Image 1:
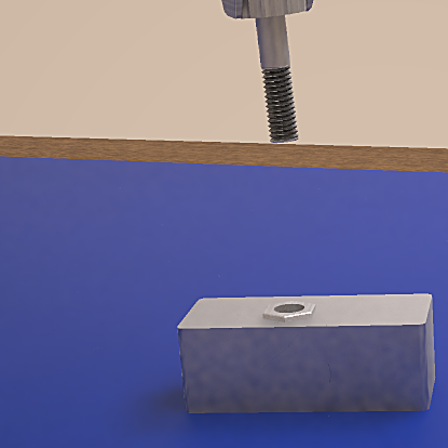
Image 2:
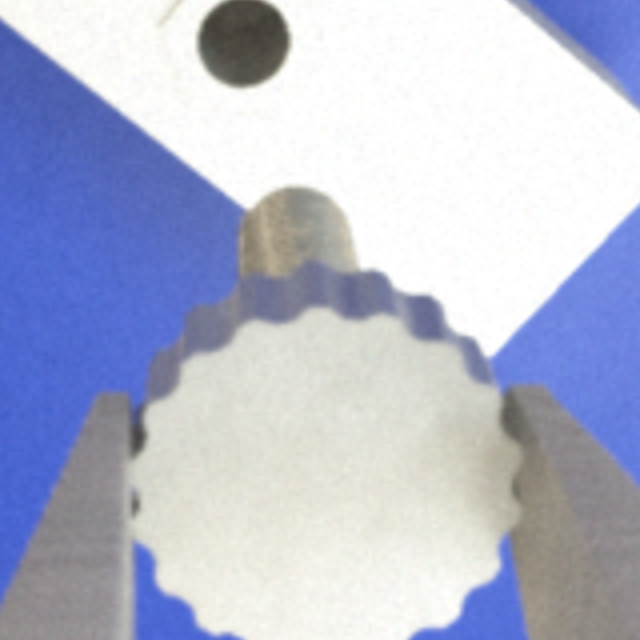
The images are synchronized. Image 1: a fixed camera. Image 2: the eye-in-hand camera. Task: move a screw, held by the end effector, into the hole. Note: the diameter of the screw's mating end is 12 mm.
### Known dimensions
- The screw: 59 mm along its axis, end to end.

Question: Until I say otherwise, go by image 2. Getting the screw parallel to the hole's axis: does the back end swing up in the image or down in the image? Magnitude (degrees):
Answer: Down, 1 degree

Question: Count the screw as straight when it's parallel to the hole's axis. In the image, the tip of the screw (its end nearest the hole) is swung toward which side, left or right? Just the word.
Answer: right

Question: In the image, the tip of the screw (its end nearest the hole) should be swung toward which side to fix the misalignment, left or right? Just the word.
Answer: left

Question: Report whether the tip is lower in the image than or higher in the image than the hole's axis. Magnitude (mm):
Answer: Lower, 2.6 mm

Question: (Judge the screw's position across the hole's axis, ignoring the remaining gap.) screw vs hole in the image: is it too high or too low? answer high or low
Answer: low
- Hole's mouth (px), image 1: x=289, y=308
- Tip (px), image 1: x=284, y=140
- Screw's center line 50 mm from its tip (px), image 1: x=269, y=11
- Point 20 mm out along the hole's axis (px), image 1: x=285, y=261
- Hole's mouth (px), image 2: x=243, y=42
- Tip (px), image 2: x=295, y=237
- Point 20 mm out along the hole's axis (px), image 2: x=251, y=81
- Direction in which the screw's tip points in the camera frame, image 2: [0.07, -0.43, 0.90]
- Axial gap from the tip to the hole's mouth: 69.9 mm
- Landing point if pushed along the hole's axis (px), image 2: x=258, y=61
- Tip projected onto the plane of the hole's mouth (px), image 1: x=296, y=308

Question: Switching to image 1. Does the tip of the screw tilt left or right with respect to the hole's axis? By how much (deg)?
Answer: Right, 3 degrees

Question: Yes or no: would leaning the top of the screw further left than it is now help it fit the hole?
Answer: no
